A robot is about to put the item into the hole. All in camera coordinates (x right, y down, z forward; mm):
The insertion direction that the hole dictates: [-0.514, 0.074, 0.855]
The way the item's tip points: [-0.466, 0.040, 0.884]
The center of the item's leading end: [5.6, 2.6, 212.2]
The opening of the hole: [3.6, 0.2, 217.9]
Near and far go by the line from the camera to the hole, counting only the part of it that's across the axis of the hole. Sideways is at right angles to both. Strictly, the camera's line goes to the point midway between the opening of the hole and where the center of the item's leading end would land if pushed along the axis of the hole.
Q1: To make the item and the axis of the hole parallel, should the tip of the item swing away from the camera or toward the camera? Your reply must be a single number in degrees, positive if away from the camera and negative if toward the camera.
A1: -3
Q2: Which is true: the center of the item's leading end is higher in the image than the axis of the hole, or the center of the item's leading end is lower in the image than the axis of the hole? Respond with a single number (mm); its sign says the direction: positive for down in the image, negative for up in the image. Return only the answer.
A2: 2.7
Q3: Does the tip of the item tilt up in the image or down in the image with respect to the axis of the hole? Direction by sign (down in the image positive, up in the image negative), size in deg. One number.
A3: -2
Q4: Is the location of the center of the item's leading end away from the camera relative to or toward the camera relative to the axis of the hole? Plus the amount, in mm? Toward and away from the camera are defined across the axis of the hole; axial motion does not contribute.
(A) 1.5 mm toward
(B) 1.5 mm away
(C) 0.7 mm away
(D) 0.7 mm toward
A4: A
